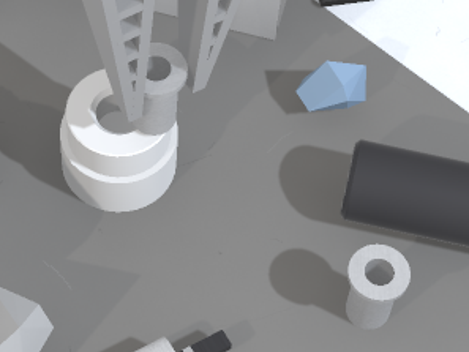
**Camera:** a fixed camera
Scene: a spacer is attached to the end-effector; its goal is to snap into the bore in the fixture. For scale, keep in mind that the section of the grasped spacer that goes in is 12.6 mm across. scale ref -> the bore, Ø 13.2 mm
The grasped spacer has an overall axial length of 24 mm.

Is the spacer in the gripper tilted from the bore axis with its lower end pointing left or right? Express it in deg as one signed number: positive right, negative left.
0

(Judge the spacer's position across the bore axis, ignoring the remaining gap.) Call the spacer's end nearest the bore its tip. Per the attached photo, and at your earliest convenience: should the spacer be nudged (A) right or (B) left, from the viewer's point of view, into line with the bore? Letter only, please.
B

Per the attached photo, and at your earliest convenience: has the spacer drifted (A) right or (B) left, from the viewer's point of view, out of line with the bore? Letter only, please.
A

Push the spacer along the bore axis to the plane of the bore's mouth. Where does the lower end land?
x=153, y=119

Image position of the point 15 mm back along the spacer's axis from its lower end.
x=155, y=86

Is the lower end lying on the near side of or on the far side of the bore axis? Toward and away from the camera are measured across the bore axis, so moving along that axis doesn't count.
Near side

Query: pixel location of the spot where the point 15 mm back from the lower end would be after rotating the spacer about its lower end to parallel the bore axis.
x=154, y=87

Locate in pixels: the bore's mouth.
x=118, y=110

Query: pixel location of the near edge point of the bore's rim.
x=118, y=130

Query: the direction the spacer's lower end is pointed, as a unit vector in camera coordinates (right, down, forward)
[-0.05, 0.52, 0.85]

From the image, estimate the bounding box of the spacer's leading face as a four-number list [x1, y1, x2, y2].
[131, 97, 175, 135]

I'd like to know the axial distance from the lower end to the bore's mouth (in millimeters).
2 mm
